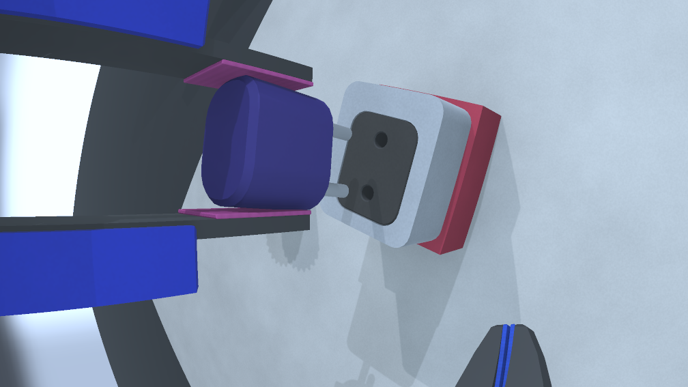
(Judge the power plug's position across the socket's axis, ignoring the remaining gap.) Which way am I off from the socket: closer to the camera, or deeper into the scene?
Deeper into the scene.
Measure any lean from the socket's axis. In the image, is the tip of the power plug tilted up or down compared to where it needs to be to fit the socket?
down
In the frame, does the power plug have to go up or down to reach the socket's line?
It has to go down in the frame.
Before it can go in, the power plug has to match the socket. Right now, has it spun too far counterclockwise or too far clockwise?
counterclockwise
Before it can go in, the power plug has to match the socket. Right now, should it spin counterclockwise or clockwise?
clockwise
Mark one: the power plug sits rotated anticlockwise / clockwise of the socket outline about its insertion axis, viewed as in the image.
anticlockwise
